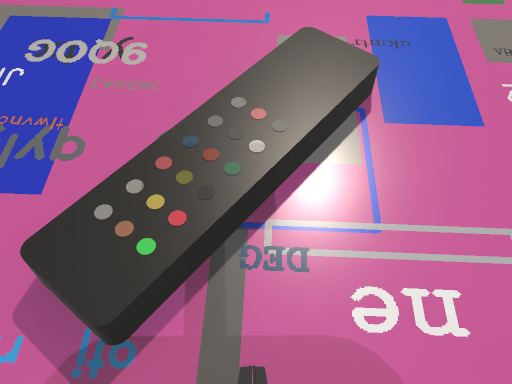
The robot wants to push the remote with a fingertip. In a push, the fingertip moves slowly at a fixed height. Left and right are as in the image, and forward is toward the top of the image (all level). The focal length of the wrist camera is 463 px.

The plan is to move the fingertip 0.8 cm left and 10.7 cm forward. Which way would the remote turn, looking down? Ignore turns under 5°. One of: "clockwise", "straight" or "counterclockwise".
straight
